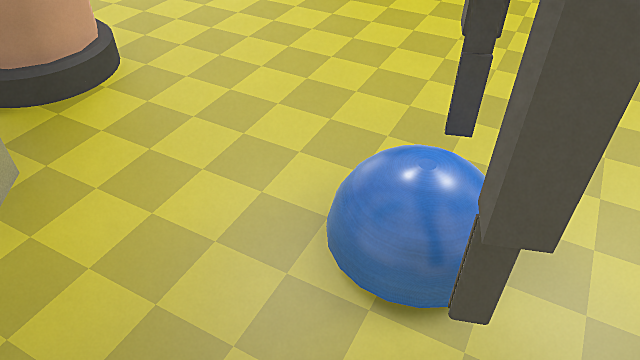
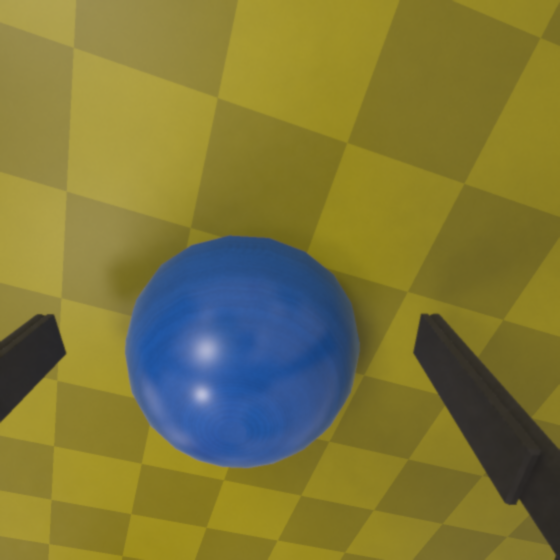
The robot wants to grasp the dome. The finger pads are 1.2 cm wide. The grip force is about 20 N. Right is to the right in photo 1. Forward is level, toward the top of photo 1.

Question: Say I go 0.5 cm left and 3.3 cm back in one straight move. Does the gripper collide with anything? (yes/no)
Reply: yes
